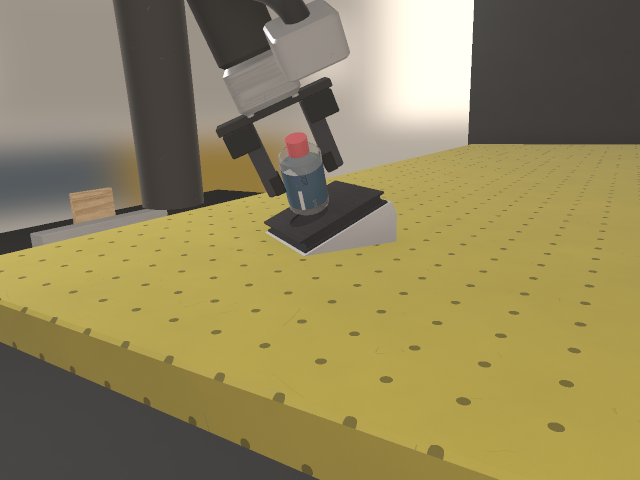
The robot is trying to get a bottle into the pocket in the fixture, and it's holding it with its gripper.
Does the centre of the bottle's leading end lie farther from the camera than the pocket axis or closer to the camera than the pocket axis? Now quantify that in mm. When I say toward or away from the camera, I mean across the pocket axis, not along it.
Hard to tell from this view: probably between 2.0 mm closer and 9.0 mm farther. A closer look or another angle would help.
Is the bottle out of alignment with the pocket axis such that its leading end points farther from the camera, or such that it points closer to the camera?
farther
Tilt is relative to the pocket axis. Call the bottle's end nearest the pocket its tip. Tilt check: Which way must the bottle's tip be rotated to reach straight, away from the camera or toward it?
The tip must be rotated 19° toward the camera.
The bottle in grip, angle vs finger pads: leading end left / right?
left
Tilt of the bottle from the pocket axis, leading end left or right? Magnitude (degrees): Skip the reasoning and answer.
left, 10 degrees
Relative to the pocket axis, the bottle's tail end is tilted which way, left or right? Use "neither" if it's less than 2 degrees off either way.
right
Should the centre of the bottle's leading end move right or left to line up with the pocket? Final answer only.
left
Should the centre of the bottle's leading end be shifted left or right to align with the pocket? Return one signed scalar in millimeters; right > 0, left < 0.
-4.4
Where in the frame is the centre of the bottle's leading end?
[309, 204]
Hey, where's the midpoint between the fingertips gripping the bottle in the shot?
[306, 179]
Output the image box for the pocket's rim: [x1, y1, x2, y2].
[289, 205, 328, 227]
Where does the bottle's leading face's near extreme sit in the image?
[313, 214]
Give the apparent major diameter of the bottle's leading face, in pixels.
35 px
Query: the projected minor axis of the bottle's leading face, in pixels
21 px
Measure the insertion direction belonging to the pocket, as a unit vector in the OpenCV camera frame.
[0.39, 0.84, 0.39]
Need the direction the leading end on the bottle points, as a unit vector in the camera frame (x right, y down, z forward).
[0.15, 0.74, 0.66]
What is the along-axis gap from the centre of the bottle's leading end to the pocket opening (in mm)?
8.0 mm
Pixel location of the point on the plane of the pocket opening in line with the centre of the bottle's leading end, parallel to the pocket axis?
[313, 212]
